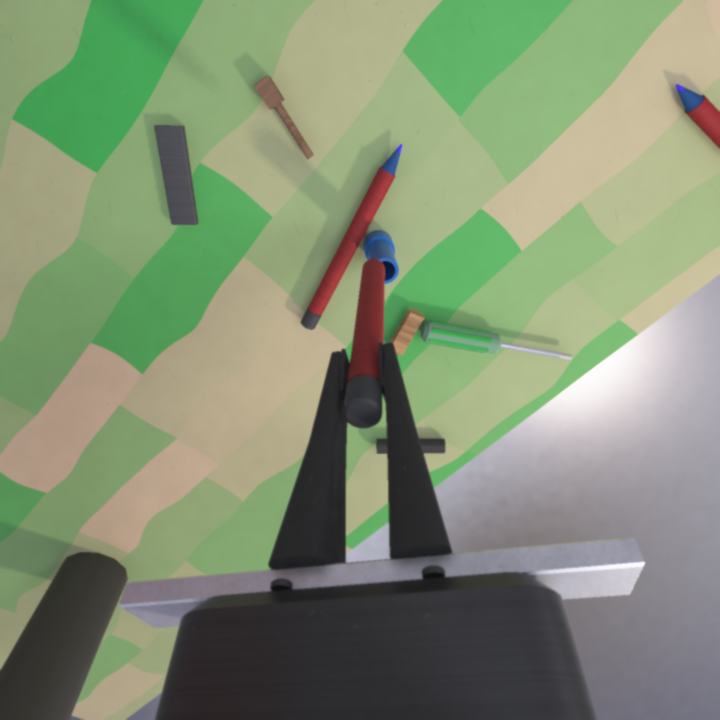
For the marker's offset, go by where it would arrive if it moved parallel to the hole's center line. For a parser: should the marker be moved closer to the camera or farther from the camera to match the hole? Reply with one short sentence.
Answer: It should be moved farther from the camera.
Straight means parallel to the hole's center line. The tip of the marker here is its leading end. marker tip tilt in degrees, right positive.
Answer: 6
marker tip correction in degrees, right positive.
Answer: -6
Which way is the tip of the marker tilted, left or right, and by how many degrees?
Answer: Right, 6 degrees
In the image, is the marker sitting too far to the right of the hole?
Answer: No
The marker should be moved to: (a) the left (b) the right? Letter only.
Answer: b
